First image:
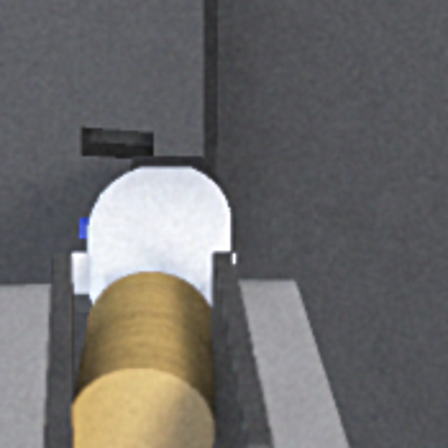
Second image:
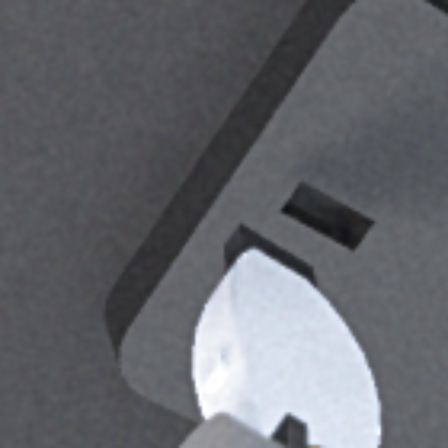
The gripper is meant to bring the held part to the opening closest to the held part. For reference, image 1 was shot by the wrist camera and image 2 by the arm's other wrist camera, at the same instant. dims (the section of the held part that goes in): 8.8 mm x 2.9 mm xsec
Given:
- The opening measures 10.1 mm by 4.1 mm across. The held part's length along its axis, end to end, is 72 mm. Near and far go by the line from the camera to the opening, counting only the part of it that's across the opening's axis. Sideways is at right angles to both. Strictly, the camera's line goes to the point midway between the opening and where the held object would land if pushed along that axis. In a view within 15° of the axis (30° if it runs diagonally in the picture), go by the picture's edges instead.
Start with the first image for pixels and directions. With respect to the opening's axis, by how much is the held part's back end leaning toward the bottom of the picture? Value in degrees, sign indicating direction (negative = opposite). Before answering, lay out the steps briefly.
Tip at [168, 166]
50 mm back along its center line: [151, 325]
If it were straight, that would be at [62, 349]
The difference has a component of 28.8 px toward the top of the picture
At about 9.43 px/mm, that's 28.8 / 9.43 = 3.1 mm
Its back end leans asin(3.1 / 50) = 4° that way, so its tip points toward the bottom of the picture
So: -4
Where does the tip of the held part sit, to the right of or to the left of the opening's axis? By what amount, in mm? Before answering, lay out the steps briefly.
Tip at [168, 166], opening at [116, 143]
Gap along the axis ≈ 14.2 mm
Pushed straight in, it lands at [189, 128]
Its miss has a component of 73.1 px right
Scale that way ≈ 7.29 px/mm
Offset = 73.1 / 7.29 = 10.0 mm
So: 10.0 mm right
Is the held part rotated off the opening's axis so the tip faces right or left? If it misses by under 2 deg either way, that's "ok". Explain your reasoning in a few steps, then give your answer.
Tip at [168, 166]
50 mm back along its center line: [151, 325]
If it were straight, that would be at [62, 349]
The difference has a component of 87.6 px right
At about 10.05 px/mm, that's 87.6 / 10.05 = 8.7 mm
Its back end leans asin(8.7 / 50) = 10° that way, so its tip points left
So: Left
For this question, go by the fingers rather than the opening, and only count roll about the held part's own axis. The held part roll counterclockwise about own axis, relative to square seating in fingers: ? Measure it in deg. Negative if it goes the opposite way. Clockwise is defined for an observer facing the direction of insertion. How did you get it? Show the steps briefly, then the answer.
Across its tip, its midline runs from [134, 166] to [201, 167]
Square in the fingers, that would run from [134, 166] to [201, 166]
So it's rolled about 0°
So: 0
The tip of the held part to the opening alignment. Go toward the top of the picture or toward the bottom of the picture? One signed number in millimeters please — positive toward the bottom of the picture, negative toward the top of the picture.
3.0
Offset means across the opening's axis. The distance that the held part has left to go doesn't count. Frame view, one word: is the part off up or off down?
up
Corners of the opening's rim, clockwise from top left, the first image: [80, 127], [153, 132], [153, 160], [81, 155]
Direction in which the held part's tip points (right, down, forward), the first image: [0.05, -0.18, 0.98]
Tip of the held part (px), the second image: [268, 255]
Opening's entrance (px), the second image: [327, 216]
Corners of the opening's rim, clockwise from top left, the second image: [301, 180], [375, 221], [354, 252], [279, 211]
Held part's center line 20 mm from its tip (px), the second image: [280, 341]
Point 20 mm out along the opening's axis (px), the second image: [380, 299]
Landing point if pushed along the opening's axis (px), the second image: [237, 197]
